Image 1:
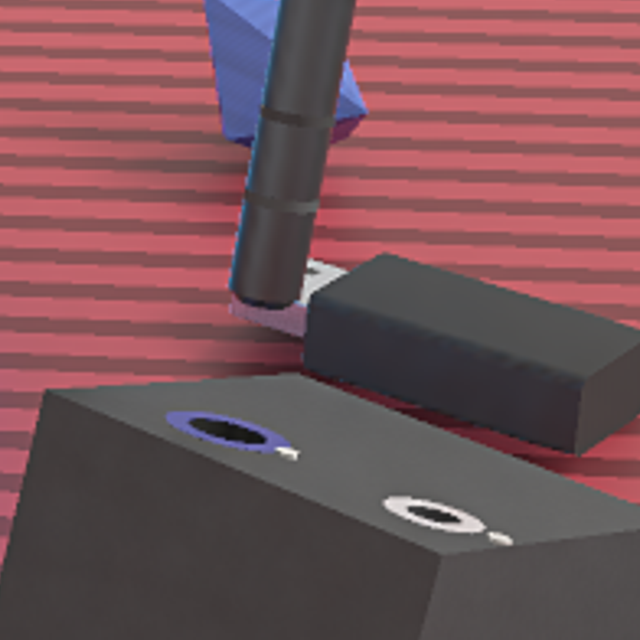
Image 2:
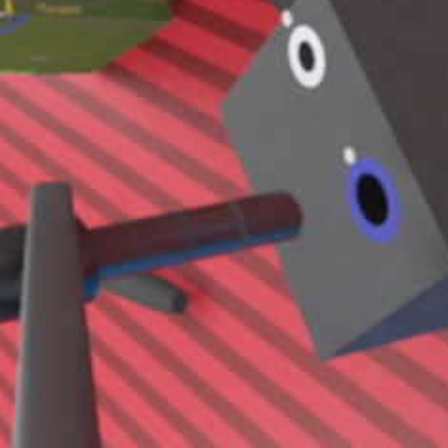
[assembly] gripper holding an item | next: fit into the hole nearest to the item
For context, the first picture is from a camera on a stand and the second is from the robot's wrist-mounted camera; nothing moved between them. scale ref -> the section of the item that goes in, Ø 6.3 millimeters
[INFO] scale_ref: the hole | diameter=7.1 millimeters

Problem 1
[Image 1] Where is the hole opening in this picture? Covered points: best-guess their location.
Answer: (227,431)
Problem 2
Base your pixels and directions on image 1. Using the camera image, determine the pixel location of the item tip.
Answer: (262,302)
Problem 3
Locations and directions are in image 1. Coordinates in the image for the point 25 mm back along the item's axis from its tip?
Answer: (314,22)
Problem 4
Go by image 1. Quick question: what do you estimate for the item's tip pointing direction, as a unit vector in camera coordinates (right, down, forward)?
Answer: [-0.11, 0.95, 0.30]
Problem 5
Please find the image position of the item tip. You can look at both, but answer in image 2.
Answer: (292,213)
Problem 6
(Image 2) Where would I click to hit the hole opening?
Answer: (372,199)
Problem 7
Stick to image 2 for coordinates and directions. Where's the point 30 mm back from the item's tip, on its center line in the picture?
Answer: (78,258)
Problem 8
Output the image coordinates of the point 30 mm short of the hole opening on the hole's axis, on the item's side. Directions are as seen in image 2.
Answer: (164,243)
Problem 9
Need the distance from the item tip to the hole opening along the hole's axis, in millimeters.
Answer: 12.0 mm
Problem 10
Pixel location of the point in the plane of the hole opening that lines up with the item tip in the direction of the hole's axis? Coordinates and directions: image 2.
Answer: (371,197)
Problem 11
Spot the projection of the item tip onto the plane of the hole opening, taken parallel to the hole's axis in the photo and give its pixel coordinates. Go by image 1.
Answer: (229,432)
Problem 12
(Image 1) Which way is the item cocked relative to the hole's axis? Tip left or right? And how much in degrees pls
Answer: right, 4 degrees
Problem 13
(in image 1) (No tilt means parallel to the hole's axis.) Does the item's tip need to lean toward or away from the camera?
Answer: It needs to lean toward the camera.
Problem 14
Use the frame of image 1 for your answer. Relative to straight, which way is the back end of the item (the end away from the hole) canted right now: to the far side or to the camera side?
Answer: Camera side
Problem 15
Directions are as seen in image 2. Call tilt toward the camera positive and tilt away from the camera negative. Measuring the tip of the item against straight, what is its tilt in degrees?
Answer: -5°
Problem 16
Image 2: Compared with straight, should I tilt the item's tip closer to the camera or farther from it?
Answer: Closer to the camera.
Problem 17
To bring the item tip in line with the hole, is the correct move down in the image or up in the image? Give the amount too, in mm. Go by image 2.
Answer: down, 0.3 mm
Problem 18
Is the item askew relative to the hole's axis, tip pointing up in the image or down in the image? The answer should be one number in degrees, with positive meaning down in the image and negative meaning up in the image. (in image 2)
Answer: 0
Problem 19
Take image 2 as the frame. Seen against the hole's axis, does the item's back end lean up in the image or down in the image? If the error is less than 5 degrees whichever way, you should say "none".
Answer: none
